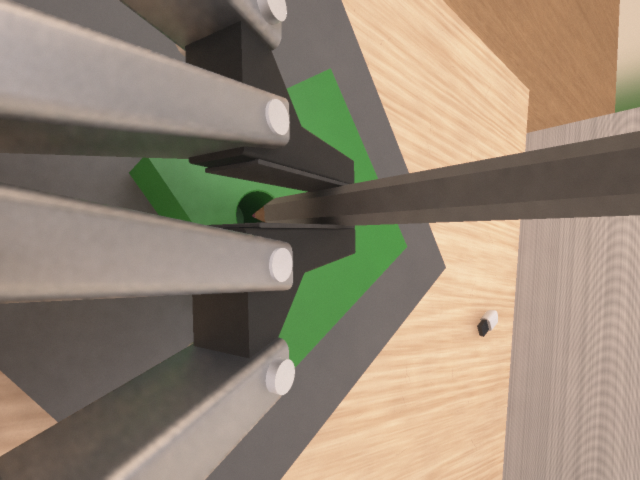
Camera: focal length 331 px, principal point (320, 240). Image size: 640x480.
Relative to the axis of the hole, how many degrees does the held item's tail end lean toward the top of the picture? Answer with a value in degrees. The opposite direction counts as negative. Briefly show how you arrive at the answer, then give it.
Leading end at (253, 215)
50 mm back along its center line: (372, 202)
If it were straight, that would be at (373, 200)
The difference has a component of 1.7 px toward the bottom of the picture
At about 5.36 px/mm, that's 1.7 / 5.36 = 0.3 mm
Its tail end leans asin(0.3 / 50) = 0° that way
Answer: 0
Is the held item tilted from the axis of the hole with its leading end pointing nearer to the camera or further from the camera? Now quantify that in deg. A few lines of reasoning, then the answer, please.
If it were straight, the held item would be seen about 26° from end-on
It's seen about 26° from end-on
Its tail end leans 26 - 26 = 0°
Answer: 0 degrees
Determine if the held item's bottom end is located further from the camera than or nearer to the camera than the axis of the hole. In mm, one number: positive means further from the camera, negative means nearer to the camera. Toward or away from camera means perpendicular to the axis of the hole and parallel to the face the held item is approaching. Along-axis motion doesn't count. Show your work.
Leading end at (253, 215), hole at (259, 215)
Gap along the axis ≈ 1.1 mm
Pushed straight in, it lands at (252, 215)
Its miss has a component of 7.7 px nearer to the camera
Scale that way ≈ 2.9 px/mm
Offset = 7.7 / 2.9 = 2.7 mm
Answer: -2.7
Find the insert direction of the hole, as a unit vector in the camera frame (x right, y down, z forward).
[-0.61, 0.00, 0.80]
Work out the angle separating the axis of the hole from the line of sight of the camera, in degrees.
27 degrees
